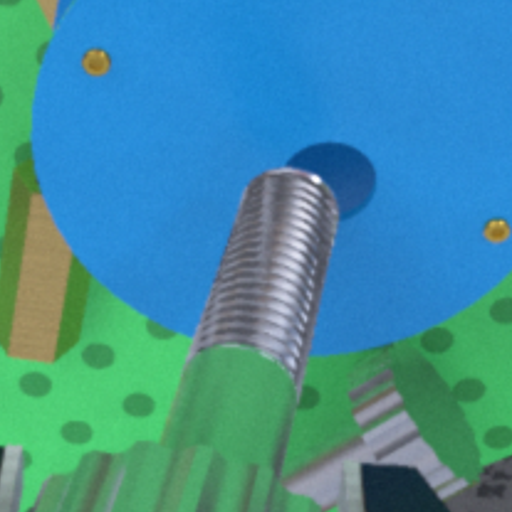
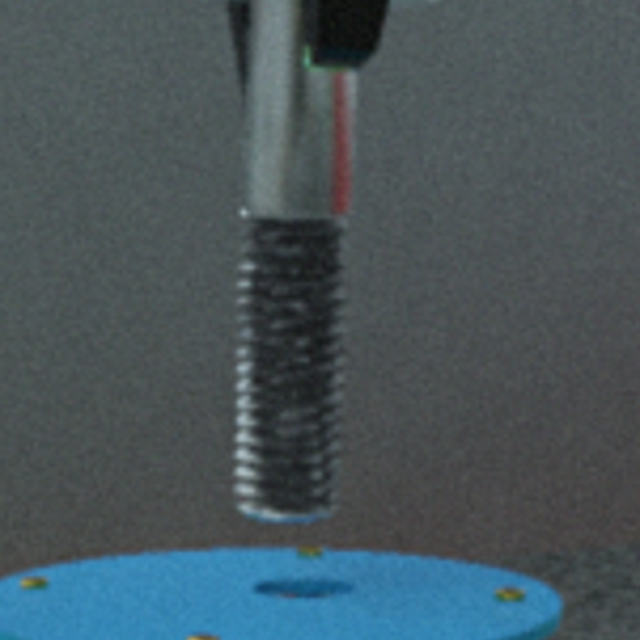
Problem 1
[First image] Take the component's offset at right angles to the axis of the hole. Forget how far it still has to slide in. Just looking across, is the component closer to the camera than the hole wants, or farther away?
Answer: closer

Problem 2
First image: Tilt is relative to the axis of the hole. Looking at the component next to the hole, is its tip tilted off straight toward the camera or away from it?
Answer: Its tip is tilted off away from the camera.

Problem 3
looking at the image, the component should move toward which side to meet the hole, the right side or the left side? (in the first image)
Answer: the right side

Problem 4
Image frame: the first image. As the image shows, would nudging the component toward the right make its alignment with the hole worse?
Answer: No

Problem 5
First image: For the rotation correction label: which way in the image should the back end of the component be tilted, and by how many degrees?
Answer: Right, 10°

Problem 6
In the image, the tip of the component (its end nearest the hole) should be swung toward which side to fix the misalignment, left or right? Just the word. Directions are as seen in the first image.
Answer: left

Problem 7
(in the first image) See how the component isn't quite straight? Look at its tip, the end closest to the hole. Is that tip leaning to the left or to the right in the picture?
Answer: Right
